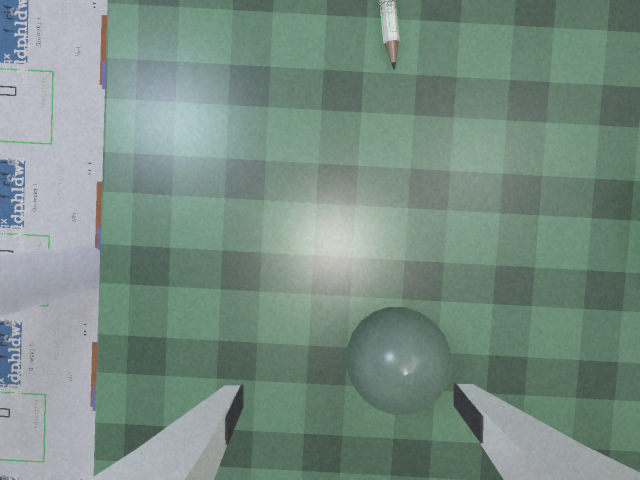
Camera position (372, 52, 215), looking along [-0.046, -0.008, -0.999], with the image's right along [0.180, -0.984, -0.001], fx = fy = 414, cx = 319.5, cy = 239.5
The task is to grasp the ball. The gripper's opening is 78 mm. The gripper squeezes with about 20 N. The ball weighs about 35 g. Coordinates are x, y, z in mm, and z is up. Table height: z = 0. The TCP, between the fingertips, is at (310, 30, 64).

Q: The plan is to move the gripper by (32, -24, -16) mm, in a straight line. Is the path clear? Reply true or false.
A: true

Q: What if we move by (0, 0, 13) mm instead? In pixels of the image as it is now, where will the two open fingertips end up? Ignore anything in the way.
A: (236, 411) and (465, 410)

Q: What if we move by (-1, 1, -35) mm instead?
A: (255, 365) and (426, 364)
